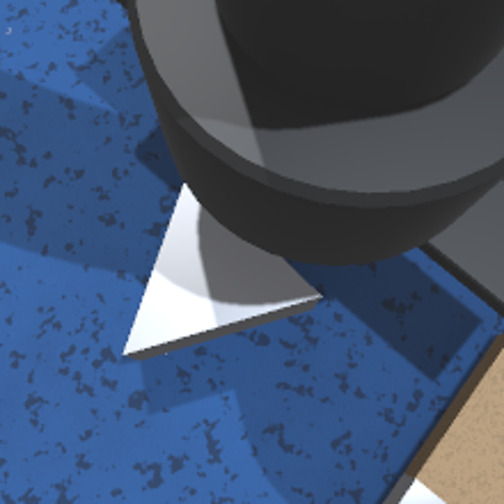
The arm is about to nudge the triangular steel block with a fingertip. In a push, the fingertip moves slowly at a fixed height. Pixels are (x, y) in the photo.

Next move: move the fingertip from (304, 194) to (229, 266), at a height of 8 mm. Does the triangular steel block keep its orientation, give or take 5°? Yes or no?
Yes
